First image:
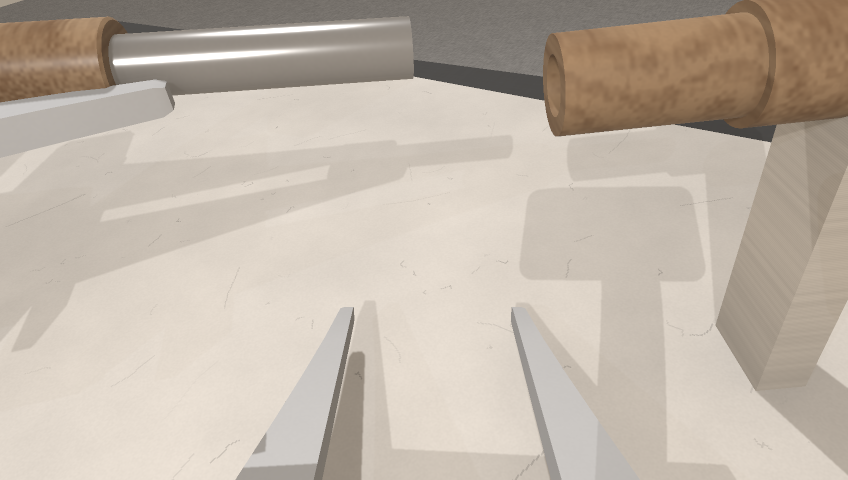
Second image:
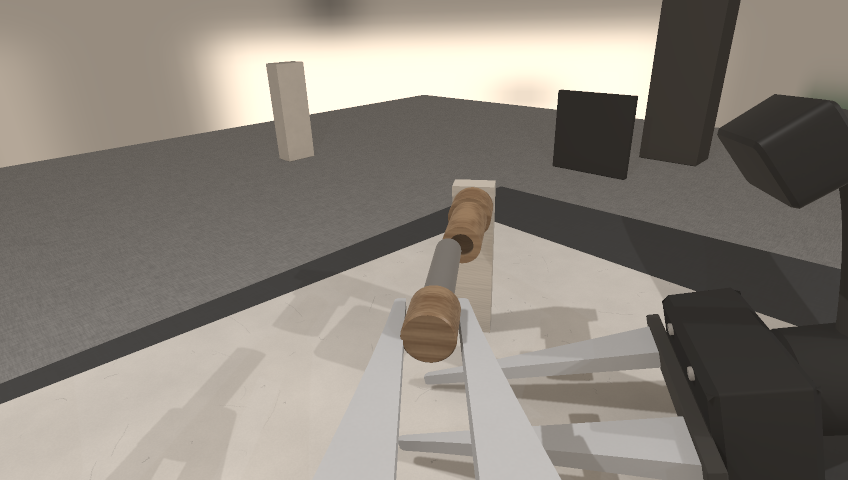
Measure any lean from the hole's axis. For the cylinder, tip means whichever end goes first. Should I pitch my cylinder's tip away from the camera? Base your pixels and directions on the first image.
No.
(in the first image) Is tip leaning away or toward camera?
away
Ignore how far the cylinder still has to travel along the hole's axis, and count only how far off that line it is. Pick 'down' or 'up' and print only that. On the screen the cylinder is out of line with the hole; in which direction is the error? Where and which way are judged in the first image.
up
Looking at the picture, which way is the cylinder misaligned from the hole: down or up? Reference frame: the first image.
Up
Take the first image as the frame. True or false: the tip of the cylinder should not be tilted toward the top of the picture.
False
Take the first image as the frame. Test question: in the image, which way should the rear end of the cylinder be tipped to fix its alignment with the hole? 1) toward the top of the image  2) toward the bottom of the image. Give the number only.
2
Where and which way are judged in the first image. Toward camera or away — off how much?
1 mm toward the camera.
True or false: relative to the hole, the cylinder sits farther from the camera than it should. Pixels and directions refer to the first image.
False
